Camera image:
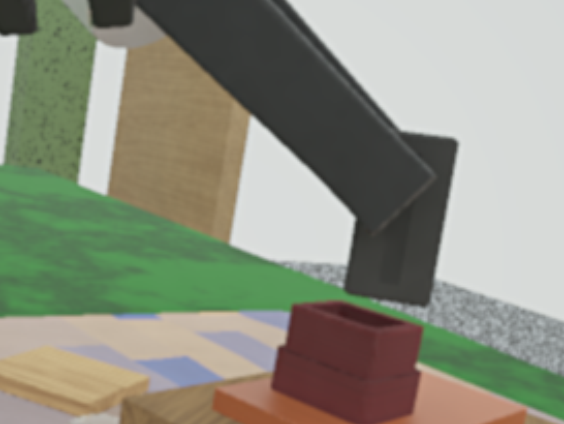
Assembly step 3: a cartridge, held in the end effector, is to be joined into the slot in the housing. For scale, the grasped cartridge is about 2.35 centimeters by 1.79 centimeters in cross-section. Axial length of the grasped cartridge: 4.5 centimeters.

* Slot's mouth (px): (357, 314)
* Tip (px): (386, 295)
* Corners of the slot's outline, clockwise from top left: (306, 305), (342, 302), (409, 323), (375, 328)
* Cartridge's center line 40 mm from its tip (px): (410, 150)
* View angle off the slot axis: 78.6°
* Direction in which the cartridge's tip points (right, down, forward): [-0.12, 0.97, 0.20]
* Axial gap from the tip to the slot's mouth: 12.1 mm
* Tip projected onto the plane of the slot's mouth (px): (378, 337)
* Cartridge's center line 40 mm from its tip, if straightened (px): (414, 151)
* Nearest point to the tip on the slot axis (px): (365, 276)

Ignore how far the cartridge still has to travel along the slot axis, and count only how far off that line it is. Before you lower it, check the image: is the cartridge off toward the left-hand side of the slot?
No

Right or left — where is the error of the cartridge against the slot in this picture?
Right

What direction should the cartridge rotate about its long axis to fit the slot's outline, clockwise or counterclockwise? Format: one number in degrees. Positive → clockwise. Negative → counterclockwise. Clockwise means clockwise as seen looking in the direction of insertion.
31.0

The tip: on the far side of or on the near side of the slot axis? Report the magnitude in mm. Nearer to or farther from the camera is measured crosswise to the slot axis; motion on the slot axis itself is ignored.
Unclear from this view: somewhere between 35.0 mm to the near side and 21.0 mm to the near side. A closer look or another angle would help.

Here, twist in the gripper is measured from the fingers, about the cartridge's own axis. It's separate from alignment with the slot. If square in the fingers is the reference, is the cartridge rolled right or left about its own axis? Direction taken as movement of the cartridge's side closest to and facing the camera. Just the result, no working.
Right
